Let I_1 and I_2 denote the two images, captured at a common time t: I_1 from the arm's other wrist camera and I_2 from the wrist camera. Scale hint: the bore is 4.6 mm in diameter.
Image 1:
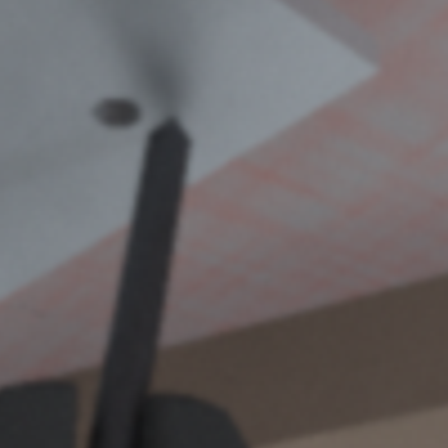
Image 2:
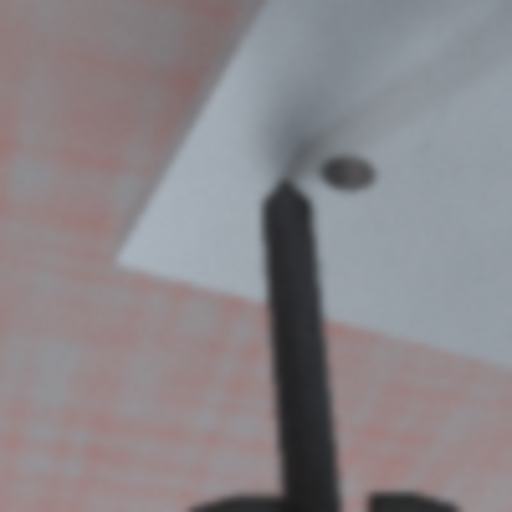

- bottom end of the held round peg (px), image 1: (173, 119)
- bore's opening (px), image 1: (117, 113)
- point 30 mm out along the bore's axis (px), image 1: (102, 415)
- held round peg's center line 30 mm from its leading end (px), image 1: (119, 414)
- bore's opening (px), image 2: (348, 174)
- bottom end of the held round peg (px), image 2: (284, 182)
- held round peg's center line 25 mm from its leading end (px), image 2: (308, 459)
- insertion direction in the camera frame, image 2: [-0.02, -0.84, 0.54]
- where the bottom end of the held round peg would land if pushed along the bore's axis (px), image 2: (284, 180)
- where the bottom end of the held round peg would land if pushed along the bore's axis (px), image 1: (173, 117)
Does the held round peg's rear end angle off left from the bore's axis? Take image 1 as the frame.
yes
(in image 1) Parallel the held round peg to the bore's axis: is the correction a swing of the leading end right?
no
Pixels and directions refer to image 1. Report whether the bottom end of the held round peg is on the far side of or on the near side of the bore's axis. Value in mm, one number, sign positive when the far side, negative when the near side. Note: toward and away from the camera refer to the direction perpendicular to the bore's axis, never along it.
0
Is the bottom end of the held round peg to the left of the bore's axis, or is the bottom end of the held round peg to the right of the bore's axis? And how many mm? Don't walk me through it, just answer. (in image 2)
left, 5 mm
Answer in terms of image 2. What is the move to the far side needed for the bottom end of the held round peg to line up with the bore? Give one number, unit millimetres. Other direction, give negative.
-1
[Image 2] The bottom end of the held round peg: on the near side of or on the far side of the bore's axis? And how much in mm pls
far side, 1 mm
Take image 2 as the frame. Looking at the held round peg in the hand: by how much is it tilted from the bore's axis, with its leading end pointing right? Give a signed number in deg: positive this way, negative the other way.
-7
